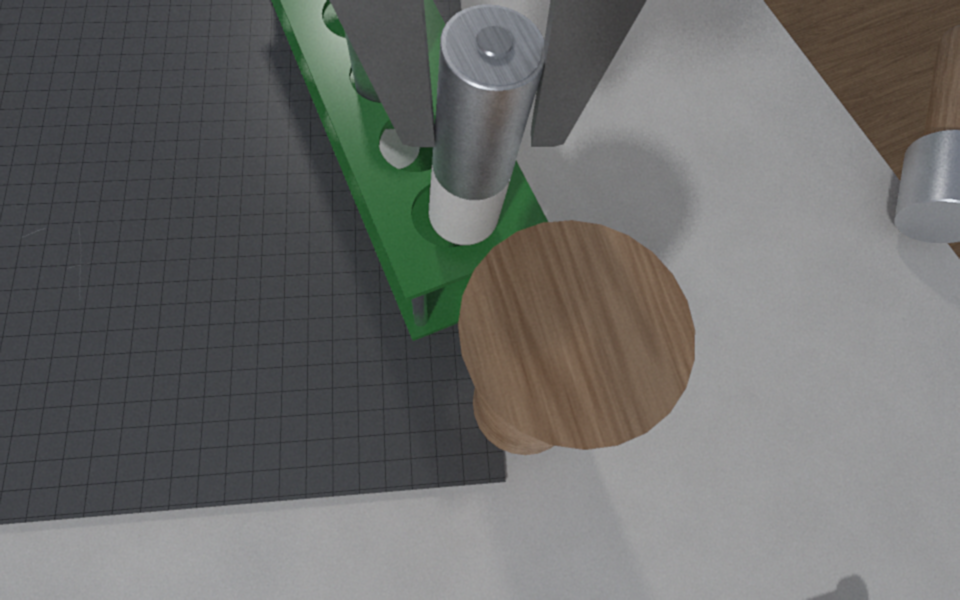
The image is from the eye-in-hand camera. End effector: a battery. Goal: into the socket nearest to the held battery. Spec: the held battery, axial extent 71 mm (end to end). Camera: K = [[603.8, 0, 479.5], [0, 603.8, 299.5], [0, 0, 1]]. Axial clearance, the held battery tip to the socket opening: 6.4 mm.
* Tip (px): (463, 213)
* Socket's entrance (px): (449, 212)
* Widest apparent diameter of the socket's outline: 76 px
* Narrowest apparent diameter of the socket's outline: 67 px
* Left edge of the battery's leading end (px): (429, 210)
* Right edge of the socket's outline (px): (487, 214)
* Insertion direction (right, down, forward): [-0.06, 0.34, 0.94]
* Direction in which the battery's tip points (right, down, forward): [-0.11, 0.34, 0.93]
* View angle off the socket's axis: 28 deg
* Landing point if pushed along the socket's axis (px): (463, 223)
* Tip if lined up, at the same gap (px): (449, 202)
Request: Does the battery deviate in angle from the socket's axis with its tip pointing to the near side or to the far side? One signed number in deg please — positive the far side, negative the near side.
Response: 0
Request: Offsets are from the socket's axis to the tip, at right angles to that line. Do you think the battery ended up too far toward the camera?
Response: Yes
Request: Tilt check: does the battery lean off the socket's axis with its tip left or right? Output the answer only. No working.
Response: Left
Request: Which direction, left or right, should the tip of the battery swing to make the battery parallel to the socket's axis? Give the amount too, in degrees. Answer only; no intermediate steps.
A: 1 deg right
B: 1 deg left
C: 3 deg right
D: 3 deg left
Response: C
